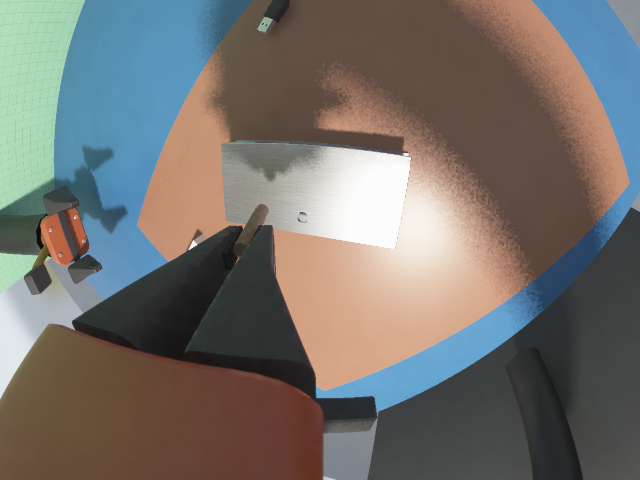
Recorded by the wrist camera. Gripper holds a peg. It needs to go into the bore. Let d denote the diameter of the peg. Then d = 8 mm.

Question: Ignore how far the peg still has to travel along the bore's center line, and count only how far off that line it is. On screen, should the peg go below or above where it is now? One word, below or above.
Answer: below

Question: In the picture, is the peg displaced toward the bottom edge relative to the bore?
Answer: No

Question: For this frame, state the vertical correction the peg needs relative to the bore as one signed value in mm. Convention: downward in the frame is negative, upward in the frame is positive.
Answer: -15.4 mm

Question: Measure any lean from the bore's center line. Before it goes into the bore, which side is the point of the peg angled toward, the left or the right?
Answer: It's angled toward the left.

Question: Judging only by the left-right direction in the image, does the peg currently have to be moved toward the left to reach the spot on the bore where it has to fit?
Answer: No

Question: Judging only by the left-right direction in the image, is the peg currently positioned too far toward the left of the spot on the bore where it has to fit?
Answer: Yes

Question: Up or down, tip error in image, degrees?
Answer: Up 4°

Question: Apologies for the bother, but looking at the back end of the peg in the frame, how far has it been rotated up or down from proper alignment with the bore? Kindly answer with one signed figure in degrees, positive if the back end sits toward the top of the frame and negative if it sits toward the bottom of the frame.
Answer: -4°

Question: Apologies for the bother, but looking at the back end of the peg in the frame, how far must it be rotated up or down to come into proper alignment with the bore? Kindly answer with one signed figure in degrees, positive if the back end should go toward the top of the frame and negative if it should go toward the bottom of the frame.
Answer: +4°
